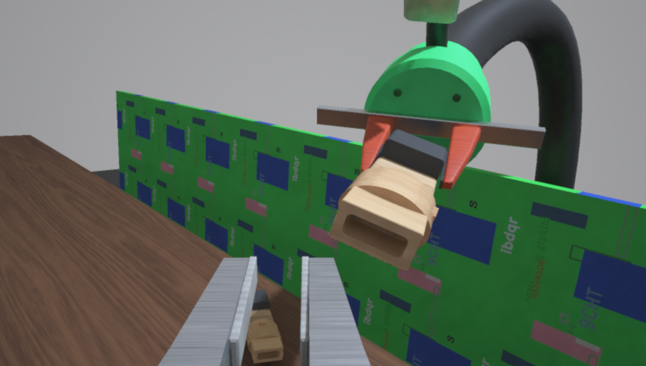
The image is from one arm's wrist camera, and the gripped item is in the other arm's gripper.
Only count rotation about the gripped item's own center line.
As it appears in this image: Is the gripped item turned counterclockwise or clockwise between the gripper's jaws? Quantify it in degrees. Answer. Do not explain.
Clockwise, 15 deg
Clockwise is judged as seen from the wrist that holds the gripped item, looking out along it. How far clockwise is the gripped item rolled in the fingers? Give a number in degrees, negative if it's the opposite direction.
-15
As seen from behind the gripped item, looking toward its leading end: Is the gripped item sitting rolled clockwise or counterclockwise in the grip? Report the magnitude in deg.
Counterclockwise, 15 deg
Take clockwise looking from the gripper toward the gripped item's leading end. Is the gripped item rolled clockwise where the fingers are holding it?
No
